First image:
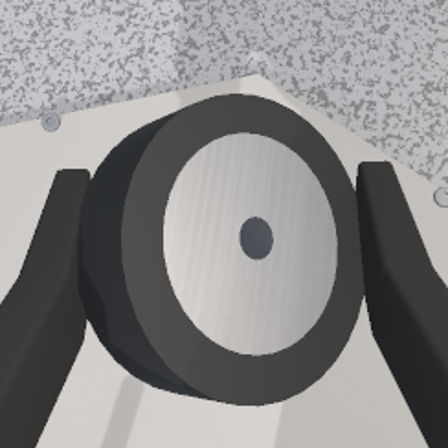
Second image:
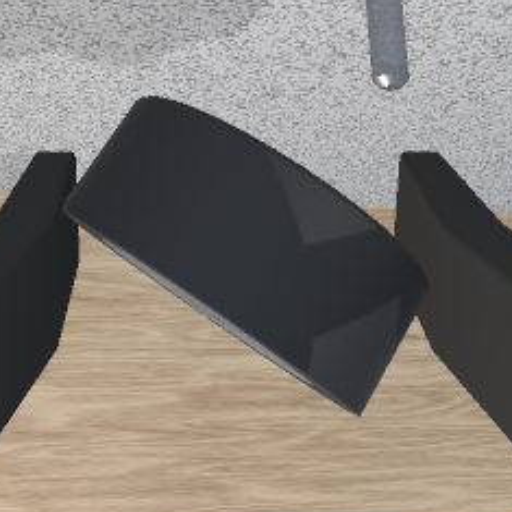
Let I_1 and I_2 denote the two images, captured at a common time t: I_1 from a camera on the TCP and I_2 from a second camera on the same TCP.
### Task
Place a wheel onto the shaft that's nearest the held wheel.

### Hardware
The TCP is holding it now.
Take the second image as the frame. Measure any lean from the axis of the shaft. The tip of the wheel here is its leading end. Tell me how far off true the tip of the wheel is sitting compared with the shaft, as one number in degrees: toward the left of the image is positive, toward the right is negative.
-33.2°

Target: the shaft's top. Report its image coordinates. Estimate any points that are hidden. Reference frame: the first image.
(115, 255)

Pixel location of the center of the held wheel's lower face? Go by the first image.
(196, 246)

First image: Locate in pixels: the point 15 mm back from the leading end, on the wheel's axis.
(240, 240)

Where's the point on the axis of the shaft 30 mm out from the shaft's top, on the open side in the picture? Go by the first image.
(87, 250)

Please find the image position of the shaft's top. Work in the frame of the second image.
(391, 88)

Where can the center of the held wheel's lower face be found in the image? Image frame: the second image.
(276, 193)

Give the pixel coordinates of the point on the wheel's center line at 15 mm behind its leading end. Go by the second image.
(221, 280)

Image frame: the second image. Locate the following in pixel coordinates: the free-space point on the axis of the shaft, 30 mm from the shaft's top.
(408, 290)

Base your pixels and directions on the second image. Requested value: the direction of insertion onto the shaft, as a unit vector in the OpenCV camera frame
[0.00, -0.94, 0.35]

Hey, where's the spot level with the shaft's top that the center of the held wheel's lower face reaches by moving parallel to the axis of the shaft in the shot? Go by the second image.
(273, 89)

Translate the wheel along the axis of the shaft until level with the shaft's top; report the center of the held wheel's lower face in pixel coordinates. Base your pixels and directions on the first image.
(200, 249)

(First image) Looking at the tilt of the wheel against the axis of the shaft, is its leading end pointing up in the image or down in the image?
down
